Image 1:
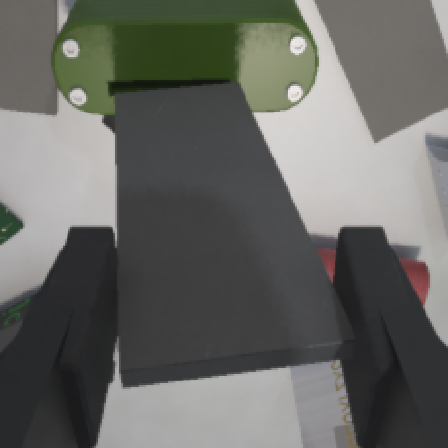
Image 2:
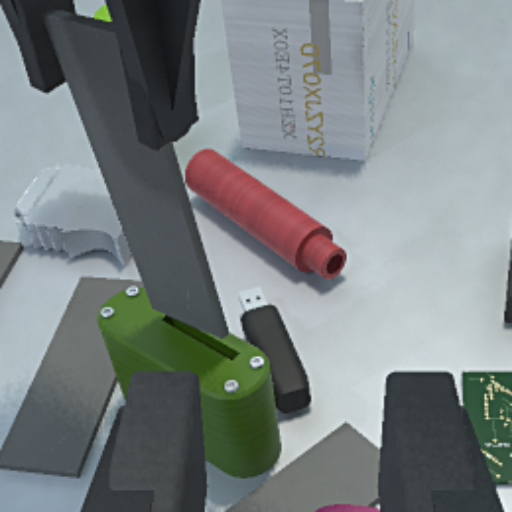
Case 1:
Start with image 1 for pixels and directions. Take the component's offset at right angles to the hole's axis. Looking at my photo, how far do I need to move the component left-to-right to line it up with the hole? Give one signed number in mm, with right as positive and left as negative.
-2.1 mm
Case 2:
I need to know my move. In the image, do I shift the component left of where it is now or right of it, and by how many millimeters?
Left of it, 2.1 mm
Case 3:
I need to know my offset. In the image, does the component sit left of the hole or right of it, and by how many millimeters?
Right of it, 2.1 mm
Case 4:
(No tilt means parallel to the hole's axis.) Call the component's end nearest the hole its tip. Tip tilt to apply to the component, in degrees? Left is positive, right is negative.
-6°
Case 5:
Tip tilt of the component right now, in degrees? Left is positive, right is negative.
+6°
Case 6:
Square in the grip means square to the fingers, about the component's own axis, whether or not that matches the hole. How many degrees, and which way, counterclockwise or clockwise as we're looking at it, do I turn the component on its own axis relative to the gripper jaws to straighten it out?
2 degrees clockwise
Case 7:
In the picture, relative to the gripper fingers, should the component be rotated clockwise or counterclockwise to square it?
It should be rotated clockwise.
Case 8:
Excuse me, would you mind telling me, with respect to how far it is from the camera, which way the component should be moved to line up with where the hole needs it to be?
Farther from the camera
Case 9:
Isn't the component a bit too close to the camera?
Yes
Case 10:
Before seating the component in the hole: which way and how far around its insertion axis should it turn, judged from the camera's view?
clockwise 2°
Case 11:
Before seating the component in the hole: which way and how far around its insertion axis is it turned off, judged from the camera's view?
counterclockwise 2°
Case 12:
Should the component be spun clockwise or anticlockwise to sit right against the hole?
clockwise
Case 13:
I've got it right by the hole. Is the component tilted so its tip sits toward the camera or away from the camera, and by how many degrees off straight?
Tip away from the camera, 2°
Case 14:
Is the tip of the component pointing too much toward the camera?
No
